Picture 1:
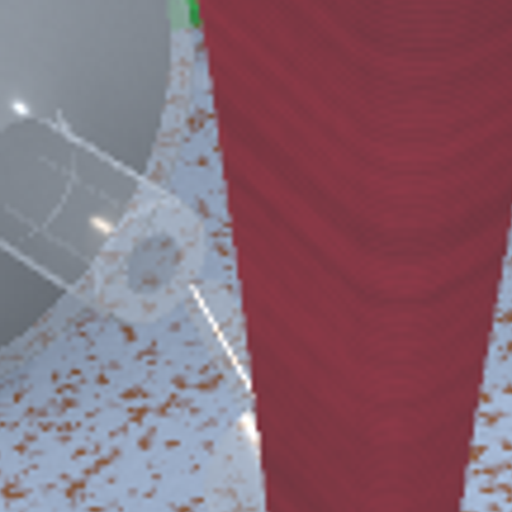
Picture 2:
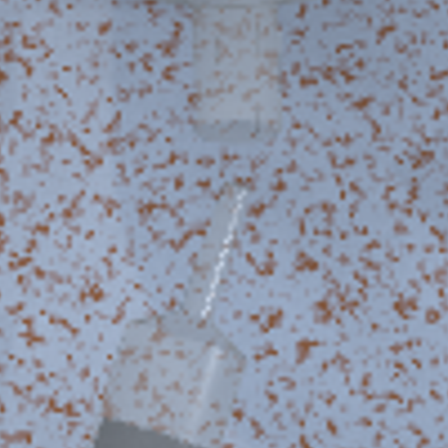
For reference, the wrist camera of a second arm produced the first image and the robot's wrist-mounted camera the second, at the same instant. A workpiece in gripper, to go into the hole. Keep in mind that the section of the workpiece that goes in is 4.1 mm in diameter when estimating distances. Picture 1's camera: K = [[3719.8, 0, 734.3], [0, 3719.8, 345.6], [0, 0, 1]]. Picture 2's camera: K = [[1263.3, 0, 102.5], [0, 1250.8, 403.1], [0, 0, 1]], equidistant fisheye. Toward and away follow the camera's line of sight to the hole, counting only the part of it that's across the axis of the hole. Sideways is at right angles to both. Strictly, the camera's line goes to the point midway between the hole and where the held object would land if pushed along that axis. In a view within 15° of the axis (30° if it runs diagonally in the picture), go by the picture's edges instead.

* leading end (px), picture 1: (205, 297)
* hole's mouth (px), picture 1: (153, 264)
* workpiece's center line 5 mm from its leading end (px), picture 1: (229, 338)
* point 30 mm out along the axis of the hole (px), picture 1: (411, 427)
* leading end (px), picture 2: (237, 185)
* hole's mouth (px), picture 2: (238, 132)
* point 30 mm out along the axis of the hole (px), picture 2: (241, 383)
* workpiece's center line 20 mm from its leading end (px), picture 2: (185, 347)
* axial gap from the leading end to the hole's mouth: 7 mm
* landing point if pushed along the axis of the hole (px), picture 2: (236, 131)
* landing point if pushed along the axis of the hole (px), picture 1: (151, 263)
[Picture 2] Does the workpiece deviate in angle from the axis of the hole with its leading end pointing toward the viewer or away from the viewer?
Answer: toward
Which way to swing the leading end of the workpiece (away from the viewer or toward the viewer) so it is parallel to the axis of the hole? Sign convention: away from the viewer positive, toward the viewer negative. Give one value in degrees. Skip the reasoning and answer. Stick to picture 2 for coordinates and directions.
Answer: 6.0
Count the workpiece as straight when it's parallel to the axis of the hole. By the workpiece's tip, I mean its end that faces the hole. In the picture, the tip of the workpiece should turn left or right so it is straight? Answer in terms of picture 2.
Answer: left
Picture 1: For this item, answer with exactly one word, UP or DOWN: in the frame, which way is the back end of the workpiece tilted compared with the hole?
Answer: DOWN
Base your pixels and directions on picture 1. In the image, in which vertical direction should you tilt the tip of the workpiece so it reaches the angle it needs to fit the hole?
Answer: Down
